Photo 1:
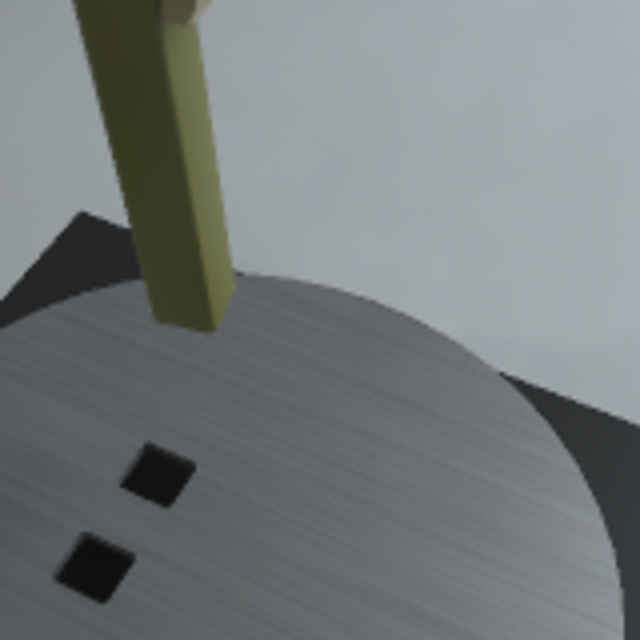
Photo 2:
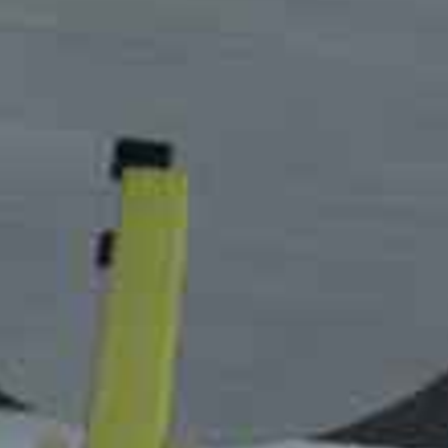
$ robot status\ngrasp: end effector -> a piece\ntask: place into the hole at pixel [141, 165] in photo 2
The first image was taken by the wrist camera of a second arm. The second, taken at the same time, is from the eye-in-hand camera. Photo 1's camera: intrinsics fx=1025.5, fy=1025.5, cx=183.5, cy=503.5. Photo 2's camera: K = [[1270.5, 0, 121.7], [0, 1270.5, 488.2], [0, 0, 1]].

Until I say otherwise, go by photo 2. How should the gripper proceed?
Tilt the piece's back end 6 deg to the right and 5 deg nearer to the camera, pivoting on its leading end. Twist it 8 deg clockwise, as seen from its back end. Move the piece 2 mm to the left and 14 mm further from the camera. Then push it straight in.
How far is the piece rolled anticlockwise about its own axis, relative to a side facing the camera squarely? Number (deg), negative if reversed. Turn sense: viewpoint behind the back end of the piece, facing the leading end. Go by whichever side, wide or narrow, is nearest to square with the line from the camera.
4
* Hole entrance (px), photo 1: x=157, y=474
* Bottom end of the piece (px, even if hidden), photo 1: x=194, y=304
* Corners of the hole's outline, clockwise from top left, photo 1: x=146, y=440, x=199, y=464, x=169, y=510, x=114, y=484
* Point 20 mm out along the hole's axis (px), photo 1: x=152, y=401
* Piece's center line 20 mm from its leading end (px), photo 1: x=175, y=208
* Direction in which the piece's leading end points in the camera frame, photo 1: [0.14, 0.49, 0.86]
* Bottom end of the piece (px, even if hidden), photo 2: x=155, y=193
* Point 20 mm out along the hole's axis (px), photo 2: x=142, y=231
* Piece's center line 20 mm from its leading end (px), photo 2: x=144, y=281
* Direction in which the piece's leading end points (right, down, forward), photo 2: [0.10, -0.80, 0.59]
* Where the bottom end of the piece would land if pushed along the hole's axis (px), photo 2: x=152, y=97
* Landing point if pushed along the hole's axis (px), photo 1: x=195, y=417
